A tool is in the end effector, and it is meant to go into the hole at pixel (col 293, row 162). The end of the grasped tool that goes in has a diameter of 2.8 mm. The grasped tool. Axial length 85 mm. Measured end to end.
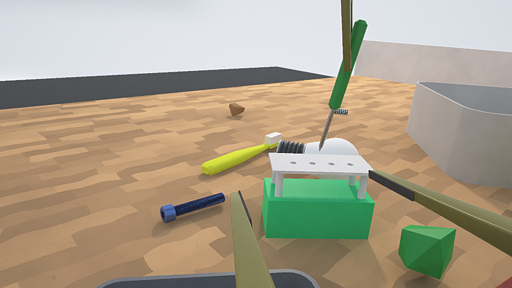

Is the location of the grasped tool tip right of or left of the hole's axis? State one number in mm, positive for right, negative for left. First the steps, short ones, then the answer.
Tip at (319,151), hole at (293,162)
Gap along the axis ≈ 9.4 mm
Pushed straight in, it lands at (317,164)
Its miss has a component of 24.1 px right
Scale that way ≈ 1.49 px/mm
Offset = 24.1 / 1.49 = 16.2 mm
Answer: 16.2
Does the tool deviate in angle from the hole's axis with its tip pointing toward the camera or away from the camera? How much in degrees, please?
toward, 2°
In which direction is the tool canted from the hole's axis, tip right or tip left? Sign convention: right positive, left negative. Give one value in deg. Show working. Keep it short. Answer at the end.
Tip at (319,151)
50 mm back along its center line: (343,78)
If it were straight, that would be at (328,75)
The difference has a component of 14.9 px right
At about 1.65 px/mm, that's 14.9 / 1.65 = 9.0 mm
Its rear end leans asin(9.0 / 50) = 10° that way, so its tip points left
Answer: -10
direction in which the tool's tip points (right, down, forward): [-0.24, 0.92, 0.32]
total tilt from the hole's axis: 11°
